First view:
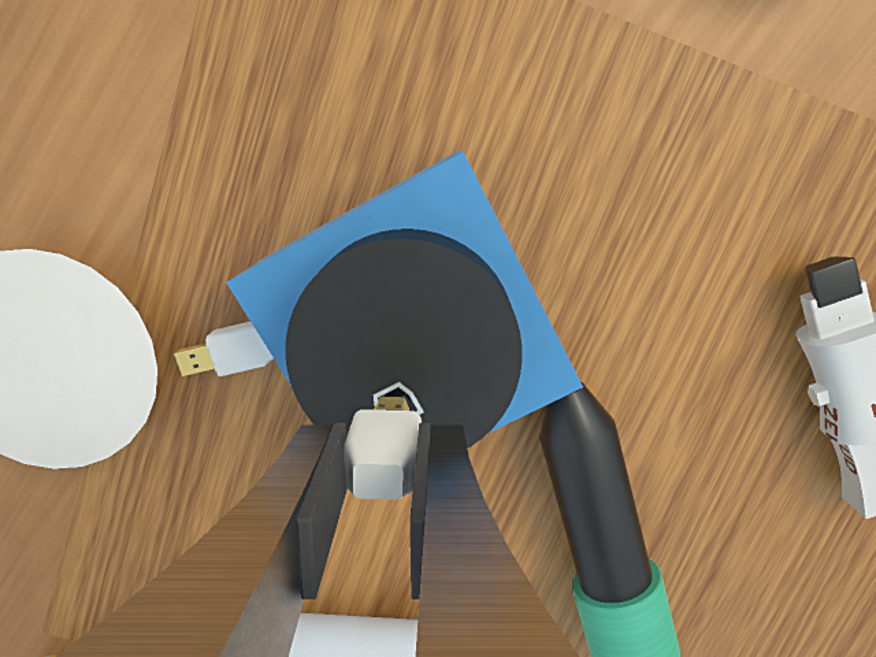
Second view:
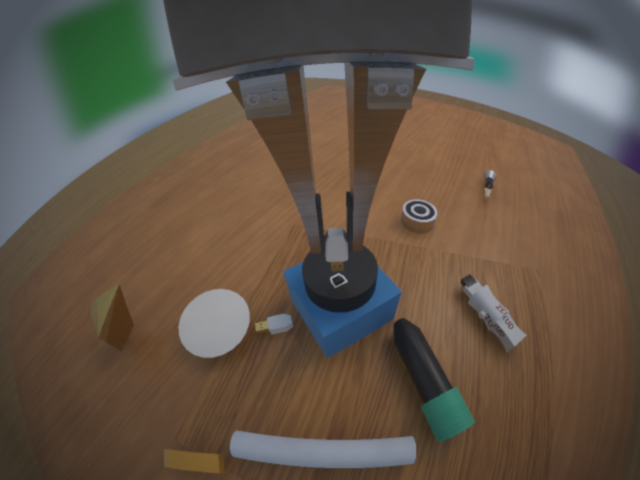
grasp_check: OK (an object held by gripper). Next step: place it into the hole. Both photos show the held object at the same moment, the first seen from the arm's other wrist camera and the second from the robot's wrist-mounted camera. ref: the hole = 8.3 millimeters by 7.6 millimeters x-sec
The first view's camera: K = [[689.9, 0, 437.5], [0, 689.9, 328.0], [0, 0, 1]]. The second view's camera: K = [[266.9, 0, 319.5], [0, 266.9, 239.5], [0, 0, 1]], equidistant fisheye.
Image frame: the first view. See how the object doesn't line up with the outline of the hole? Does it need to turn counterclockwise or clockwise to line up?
counterclockwise
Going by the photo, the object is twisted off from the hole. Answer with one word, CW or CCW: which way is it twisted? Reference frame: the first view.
CW
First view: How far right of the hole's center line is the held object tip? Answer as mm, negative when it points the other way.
-1
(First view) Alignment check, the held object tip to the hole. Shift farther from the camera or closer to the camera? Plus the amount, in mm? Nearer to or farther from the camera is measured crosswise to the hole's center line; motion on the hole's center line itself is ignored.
Farther, 3 mm
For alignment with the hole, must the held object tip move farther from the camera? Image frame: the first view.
Yes
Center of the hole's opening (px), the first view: (395, 404)
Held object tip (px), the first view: (391, 411)
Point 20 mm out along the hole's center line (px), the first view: (389, 439)
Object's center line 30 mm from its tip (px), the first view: (379, 473)
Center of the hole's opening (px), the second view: (338, 280)
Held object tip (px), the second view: (337, 267)
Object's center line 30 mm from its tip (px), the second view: (335, 235)
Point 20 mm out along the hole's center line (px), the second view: (337, 262)
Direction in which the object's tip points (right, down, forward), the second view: [0.08, 0.71, 0.70]
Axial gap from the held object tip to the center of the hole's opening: 11 mm
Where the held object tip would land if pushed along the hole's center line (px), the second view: (337, 277)
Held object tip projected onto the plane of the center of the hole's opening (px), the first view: (395, 394)
